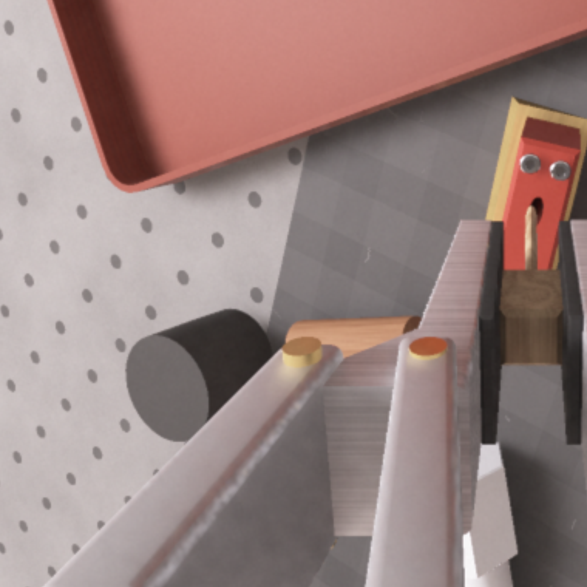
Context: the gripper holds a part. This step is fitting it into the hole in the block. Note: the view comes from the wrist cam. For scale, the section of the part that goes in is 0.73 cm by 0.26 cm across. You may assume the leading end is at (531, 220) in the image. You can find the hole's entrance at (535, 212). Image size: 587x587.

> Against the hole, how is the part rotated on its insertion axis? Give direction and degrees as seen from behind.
Anticlockwise 12.4°

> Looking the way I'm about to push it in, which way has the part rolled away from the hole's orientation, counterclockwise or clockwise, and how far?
Counterclockwise, 12.4°.

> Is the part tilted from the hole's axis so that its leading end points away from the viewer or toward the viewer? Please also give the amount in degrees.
toward, 0.5 deg

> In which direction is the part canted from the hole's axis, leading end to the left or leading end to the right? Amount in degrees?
left, 3.2 deg

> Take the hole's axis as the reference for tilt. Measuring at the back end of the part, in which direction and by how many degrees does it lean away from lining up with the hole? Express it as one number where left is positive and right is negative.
-3.2°

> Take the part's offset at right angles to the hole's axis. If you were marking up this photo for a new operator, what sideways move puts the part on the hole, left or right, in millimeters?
Right, 0.7 mm
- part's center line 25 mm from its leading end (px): (531, 263)
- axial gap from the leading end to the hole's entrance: 5.9 mm
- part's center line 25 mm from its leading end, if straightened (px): (524, 261)
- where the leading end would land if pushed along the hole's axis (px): (532, 212)
